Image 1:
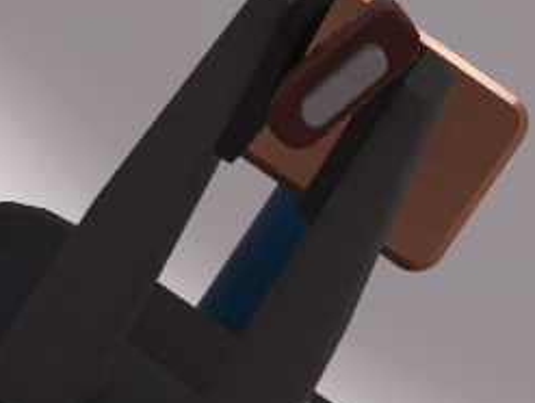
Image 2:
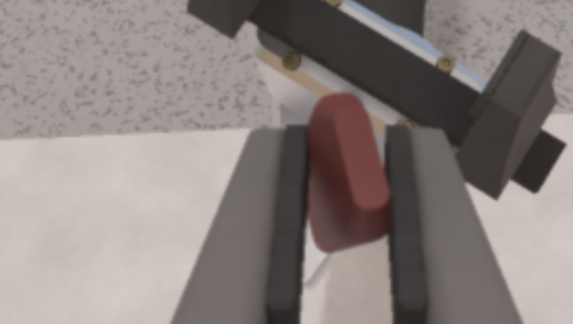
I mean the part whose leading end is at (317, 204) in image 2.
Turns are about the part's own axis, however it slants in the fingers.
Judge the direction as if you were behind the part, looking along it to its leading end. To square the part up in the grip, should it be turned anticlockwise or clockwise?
clockwise

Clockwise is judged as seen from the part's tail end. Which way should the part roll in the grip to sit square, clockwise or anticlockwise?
clockwise

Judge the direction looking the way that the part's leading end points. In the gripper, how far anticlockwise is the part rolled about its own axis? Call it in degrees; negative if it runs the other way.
14
